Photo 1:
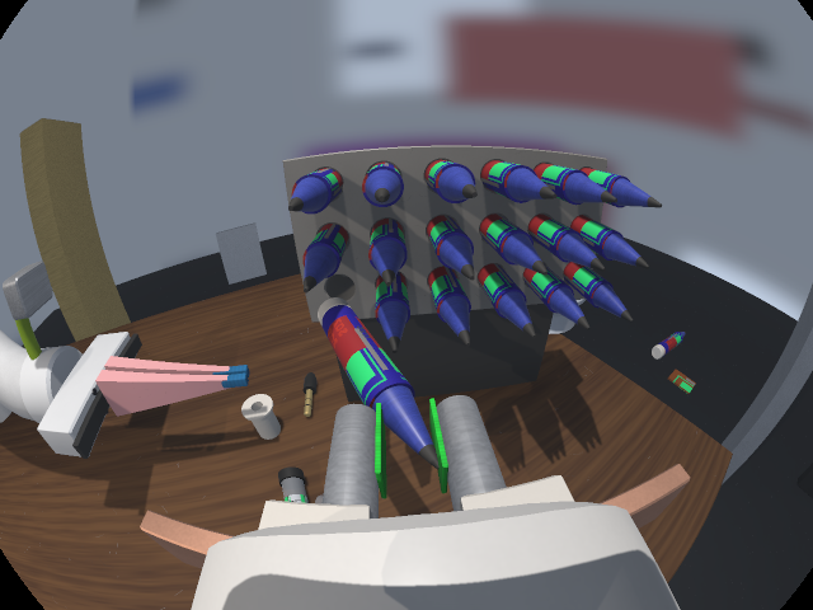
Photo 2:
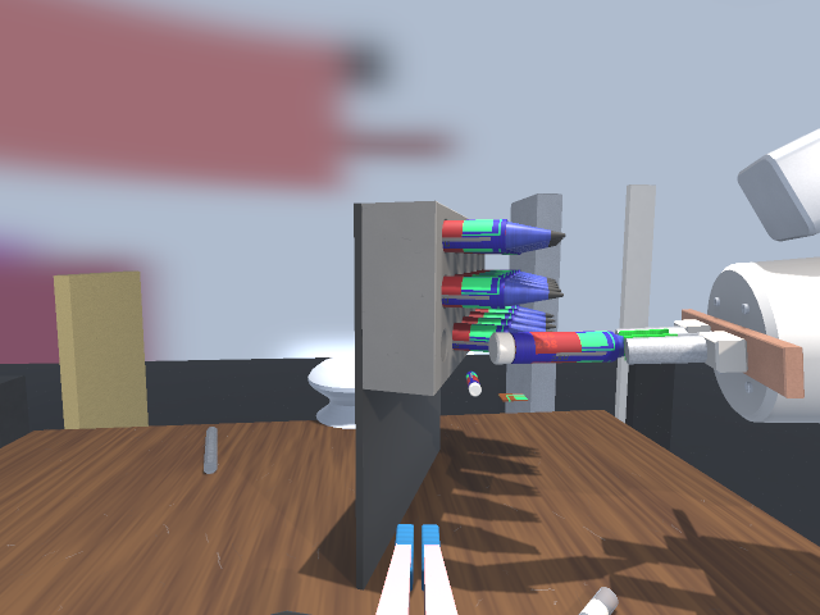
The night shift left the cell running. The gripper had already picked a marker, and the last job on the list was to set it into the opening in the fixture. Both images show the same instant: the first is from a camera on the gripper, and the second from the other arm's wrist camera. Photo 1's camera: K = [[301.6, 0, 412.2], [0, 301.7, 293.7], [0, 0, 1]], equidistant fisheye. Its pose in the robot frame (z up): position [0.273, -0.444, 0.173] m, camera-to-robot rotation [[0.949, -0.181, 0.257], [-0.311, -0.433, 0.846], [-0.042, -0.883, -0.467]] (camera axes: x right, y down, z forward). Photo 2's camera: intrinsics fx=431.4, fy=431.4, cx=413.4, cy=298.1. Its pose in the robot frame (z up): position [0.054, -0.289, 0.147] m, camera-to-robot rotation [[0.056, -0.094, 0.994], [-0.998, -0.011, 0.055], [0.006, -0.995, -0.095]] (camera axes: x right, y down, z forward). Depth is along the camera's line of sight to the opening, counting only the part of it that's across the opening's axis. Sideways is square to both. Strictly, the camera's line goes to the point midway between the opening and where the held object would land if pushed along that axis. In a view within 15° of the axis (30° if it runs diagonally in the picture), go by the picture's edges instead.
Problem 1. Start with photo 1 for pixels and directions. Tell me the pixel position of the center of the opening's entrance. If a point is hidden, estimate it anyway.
[340, 288]
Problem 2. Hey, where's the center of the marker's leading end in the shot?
[333, 312]
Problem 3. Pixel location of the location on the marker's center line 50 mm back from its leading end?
[374, 376]
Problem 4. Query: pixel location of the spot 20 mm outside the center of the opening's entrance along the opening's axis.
[334, 307]
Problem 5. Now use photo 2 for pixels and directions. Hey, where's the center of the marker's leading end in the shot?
[493, 348]
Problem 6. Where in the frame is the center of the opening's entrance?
[444, 345]
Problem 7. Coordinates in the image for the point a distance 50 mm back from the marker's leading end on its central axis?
[585, 346]
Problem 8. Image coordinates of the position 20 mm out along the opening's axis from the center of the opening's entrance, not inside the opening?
[482, 348]
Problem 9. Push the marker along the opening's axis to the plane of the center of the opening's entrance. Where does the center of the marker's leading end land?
[444, 345]
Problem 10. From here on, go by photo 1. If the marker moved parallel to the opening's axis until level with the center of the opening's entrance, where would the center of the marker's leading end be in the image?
[340, 288]
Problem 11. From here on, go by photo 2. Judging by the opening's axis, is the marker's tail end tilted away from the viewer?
Yes
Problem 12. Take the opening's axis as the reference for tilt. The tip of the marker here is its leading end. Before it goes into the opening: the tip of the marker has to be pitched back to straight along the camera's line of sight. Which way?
Away from the lens
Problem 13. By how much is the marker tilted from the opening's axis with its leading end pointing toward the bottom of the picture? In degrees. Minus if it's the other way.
4
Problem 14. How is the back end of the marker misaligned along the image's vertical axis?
Tilted up
